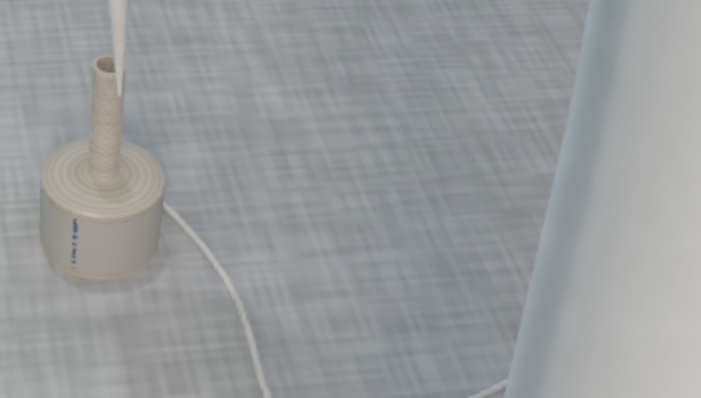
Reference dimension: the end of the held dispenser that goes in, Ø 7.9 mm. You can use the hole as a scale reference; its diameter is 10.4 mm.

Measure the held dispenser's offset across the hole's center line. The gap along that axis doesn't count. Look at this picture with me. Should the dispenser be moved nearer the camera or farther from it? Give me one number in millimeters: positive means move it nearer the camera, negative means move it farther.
-19.1 mm
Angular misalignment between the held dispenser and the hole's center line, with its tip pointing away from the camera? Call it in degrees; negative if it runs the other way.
7
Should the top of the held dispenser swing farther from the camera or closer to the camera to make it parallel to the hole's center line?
Farther
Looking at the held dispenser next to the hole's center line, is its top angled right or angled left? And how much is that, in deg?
Left, 3 deg
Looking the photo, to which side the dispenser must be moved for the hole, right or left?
Left
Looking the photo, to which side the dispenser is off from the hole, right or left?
Right
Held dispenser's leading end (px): [119, 94]
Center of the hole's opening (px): [109, 64]
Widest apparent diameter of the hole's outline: 27 px
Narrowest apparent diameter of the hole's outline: 16 px
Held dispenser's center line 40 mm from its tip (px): [118, 12]
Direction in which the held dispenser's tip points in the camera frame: [-0.02, 0.59, 0.80]
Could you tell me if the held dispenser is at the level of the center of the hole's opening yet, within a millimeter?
Yes
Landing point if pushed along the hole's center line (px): [119, 95]
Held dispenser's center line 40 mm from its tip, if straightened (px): [125, 4]
